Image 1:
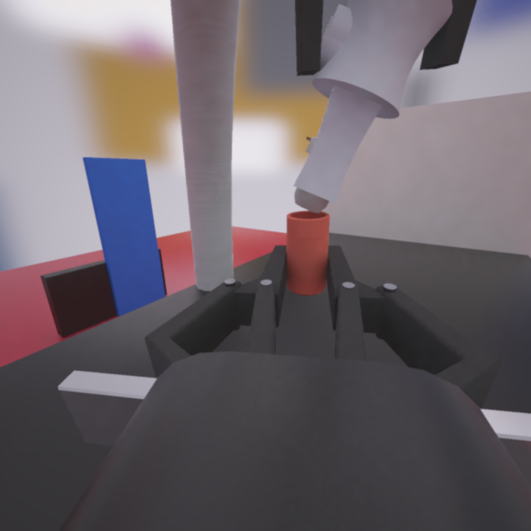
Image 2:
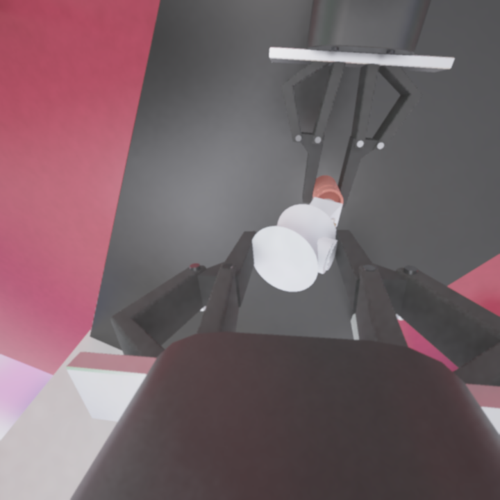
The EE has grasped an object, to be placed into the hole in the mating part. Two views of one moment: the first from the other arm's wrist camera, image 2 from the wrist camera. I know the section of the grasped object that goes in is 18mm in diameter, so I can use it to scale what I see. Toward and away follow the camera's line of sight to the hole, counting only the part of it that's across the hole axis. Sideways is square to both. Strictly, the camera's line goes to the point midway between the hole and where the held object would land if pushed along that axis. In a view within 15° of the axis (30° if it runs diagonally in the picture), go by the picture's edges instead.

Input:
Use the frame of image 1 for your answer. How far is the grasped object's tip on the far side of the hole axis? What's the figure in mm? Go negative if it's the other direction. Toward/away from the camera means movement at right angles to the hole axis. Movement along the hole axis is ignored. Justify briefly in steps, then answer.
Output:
Image 1: leading end at [307, 207], hole at [307, 214]
Image 2: leading end at [328, 208], hole at [328, 202]
Let g be the gap along the axis, d the offset away from image 1's camera, and s the offset to the right in image 1
s ≈ -0.6 mm
In image 1 it looks 3.7 mm out along the axis: 0.98 g + 0.21 d = 3.7
In image 2 it looks 4.1 mm out along the axis: 0.38 g + 0.82 d - 0.43 s = 4.1
Solving: g = 3.1 mm, d = 3.3 mm
=> 3.3
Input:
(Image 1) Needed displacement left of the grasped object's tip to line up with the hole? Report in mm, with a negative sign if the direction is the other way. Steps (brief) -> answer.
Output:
Leading end at [307, 207], hole at [307, 214]
Gap along the axis ≈ 3.0 mm
Pushed straight in, it lands at [306, 213]
Its miss has a component of 1.1 px left
Scale that way ≈ 1.96 px/mm
Offset = 1.1 / 1.96 = 0.6 mm
=> -0.6
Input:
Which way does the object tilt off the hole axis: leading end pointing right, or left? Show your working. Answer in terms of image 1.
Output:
Leading end at [307, 207]
50 mm back along its center line: [353, 102]
If it were straight, that would be at [309, 94]
The difference has a component of 45.1 px right
At about 2.31 px/mm, that's 45.1 / 2.31 = 19.5 mm
Its back end leans asin(19.5 / 50) = 23° that way, so its leading end points left
=> Left
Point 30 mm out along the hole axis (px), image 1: [309, 150]
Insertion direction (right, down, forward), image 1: [0.04, 0.92, 0.39]
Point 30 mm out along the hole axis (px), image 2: [333, 218]
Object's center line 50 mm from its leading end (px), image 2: [305, 233]
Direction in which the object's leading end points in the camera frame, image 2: [0.53, -0.45, 0.72]
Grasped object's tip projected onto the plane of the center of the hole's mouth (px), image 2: [328, 206]
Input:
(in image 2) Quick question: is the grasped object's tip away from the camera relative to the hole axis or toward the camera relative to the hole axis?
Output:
Away
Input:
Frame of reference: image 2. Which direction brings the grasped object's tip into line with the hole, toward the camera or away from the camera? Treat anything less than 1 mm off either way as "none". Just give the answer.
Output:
Toward
